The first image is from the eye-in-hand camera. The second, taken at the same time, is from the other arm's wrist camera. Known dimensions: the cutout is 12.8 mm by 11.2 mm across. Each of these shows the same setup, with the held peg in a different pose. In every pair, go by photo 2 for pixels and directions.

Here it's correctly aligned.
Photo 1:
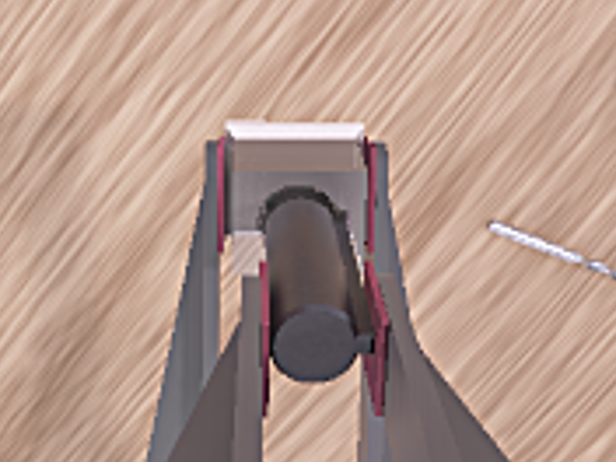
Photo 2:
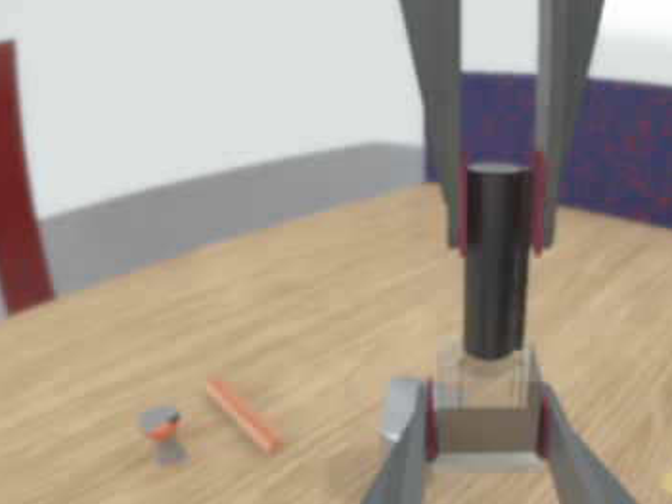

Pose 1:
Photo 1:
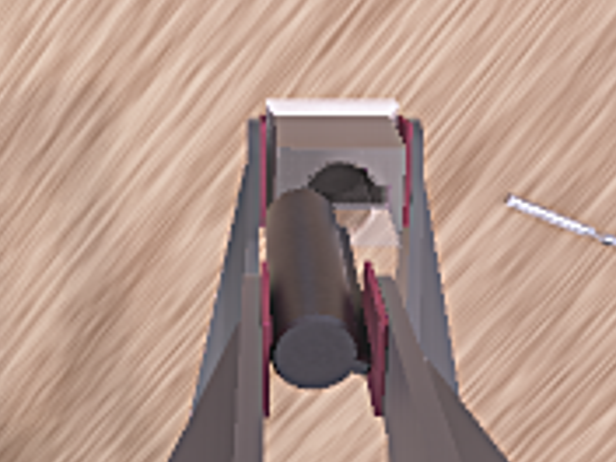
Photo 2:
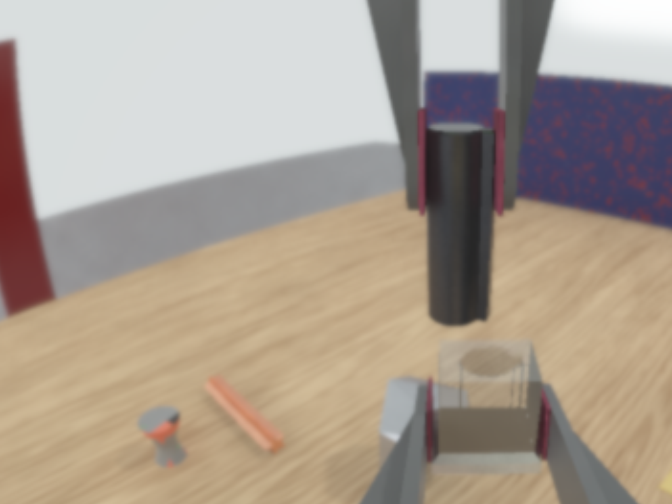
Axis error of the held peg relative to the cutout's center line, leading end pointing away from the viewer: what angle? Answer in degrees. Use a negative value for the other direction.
3

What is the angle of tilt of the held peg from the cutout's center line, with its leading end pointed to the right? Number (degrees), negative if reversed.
0
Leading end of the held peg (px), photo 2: (454, 315)
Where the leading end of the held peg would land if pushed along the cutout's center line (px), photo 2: (454, 358)
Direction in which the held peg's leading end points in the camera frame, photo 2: [0.00, 0.89, 0.45]
